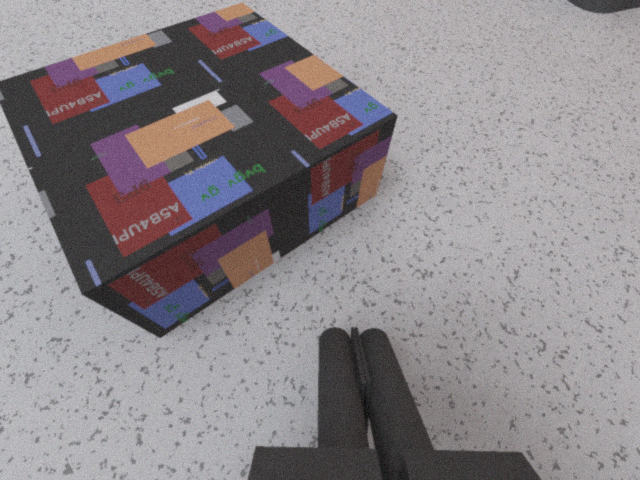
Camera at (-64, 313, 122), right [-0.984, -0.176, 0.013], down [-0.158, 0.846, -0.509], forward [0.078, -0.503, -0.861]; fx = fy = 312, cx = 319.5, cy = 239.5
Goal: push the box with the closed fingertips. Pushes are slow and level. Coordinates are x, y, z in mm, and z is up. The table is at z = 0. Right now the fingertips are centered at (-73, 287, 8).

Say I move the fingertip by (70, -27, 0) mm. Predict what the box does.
It slides, and turns clockwise by about 20° (seen from above).

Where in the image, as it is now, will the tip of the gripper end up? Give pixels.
(195, 250)

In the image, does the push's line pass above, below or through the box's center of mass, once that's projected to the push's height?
Below it

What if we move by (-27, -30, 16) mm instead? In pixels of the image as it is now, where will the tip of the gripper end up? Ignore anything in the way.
(443, 266)

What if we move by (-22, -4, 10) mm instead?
(423, 340)

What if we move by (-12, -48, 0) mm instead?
(393, 238)
